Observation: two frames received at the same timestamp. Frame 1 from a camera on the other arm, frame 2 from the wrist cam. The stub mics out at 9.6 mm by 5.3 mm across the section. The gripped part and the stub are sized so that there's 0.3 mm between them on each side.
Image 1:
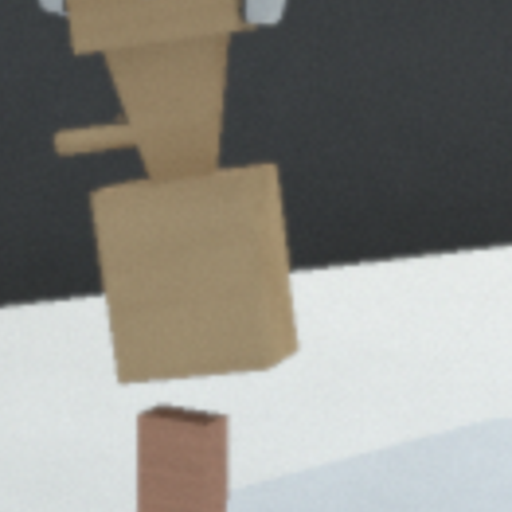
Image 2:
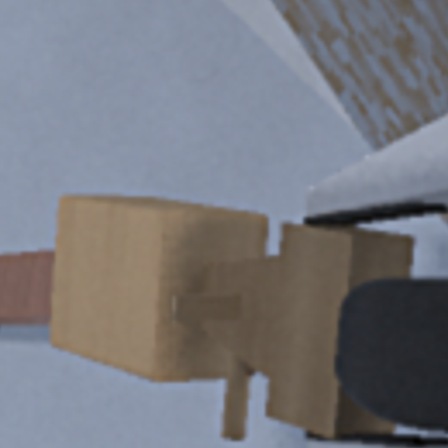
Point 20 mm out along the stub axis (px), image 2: (223, 278)
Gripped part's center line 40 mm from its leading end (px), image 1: (164, 32)
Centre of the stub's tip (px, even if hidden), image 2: (120, 283)
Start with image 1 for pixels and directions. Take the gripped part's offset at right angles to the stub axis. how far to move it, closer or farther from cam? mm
closer, 5.5 mm
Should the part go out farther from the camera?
No
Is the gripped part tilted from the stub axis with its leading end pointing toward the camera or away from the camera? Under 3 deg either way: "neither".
Toward
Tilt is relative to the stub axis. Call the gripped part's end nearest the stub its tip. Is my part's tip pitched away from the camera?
No.
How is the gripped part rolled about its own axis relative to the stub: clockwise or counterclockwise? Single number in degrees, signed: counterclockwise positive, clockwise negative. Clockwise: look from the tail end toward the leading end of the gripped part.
+15
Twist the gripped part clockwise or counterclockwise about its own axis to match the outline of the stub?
Clockwise
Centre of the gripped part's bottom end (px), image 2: (103, 270)
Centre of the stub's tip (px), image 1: (182, 414)
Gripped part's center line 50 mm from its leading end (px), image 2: (378, 337)
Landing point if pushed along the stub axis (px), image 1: (209, 401)
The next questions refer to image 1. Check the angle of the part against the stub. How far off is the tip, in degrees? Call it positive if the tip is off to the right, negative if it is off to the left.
+8°
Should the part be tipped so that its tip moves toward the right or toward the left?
Its tip should move toward the left.
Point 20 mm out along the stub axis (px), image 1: (183, 249)
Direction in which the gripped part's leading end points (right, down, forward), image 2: [-0.52, -0.17, 0.84]
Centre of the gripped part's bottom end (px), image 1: (209, 368)
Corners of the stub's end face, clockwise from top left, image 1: (137, 413), (160, 403), (228, 414), (206, 425)
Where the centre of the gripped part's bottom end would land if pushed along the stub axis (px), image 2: (83, 272)
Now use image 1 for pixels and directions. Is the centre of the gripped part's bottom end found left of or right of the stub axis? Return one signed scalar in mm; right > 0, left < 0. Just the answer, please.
+3.2
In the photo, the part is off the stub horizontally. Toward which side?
The right side
